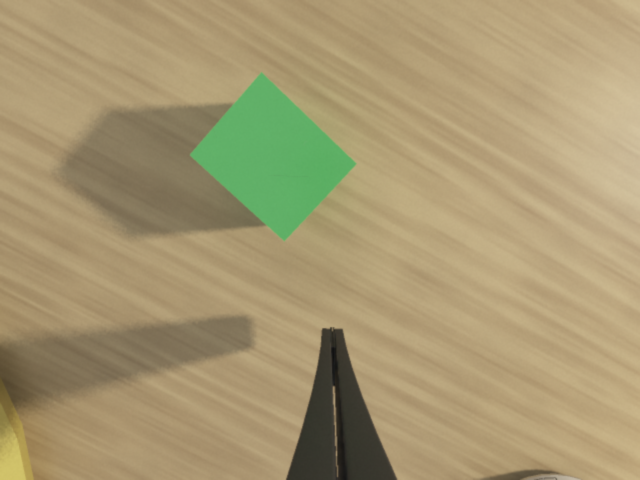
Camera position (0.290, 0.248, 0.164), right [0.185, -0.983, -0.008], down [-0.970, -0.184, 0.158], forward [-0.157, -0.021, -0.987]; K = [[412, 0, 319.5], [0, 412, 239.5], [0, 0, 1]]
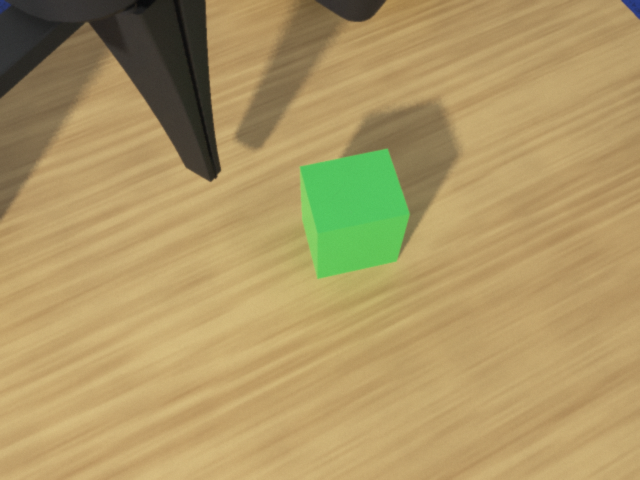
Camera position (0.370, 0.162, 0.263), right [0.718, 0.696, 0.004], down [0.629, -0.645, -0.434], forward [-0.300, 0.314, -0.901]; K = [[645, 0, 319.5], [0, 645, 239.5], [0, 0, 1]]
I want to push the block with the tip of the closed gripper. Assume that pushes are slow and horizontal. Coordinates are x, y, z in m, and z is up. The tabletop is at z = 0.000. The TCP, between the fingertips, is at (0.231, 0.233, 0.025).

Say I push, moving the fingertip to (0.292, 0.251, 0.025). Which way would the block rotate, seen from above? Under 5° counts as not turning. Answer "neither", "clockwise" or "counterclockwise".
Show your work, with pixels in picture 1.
The push goes from (331, 345) to (313, 166).
In picture 1, it goes mostly up.
The center of mass is at (281, 161).
The push's line passes right of the center of mass.
Pushing up, right of the center of mass, turns it counterclockwise.
Answer: counterclockwise

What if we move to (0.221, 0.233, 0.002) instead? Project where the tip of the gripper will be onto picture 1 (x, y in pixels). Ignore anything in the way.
(326, 345)
